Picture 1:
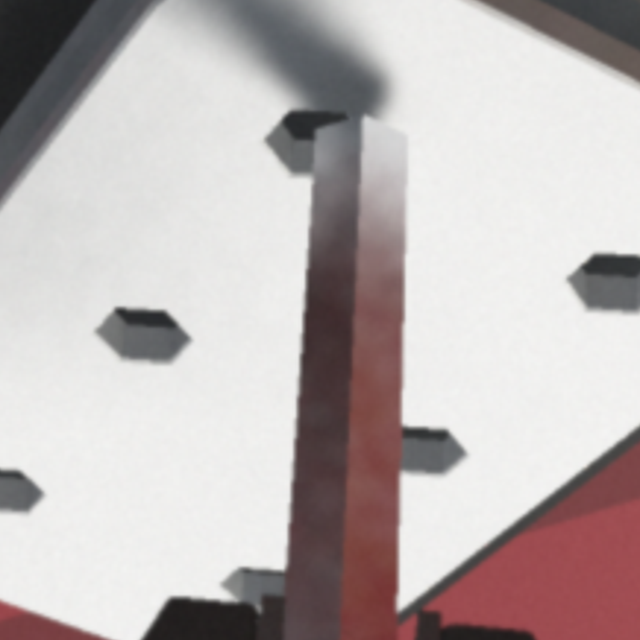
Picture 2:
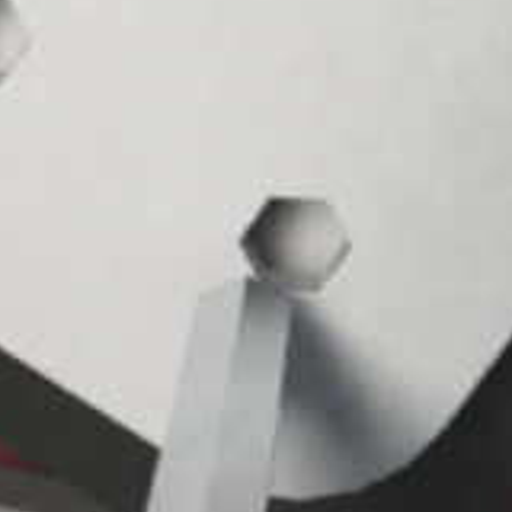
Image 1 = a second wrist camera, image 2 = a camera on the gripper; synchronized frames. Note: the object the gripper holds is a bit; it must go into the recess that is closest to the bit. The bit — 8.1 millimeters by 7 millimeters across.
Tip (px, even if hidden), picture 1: (360, 145)
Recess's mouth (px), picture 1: (317, 145)
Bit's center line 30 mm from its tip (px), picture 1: (345, 492)
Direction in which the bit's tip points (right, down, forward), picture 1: [0.03, -0.68, 0.74]
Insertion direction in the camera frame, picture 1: [0.06, -0.66, 0.75]
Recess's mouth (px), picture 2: (295, 246)
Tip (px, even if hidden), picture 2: (242, 322)
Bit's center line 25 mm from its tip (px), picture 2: (214, 480)
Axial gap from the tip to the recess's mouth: 4 mm
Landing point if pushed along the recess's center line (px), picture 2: (244, 300)
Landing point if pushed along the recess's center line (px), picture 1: (364, 108)

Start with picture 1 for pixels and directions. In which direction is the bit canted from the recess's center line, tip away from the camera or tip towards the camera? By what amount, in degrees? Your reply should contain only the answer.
Towards, 1 degree

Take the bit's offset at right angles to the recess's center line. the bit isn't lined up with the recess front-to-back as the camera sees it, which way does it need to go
back, away from the camera

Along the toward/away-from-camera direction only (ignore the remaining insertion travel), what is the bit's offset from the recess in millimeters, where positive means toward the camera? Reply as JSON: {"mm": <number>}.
{"mm": 5}

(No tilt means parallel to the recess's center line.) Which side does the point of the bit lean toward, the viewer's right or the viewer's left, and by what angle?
The viewer's left, 2°

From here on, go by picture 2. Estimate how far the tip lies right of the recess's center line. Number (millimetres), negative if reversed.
-4
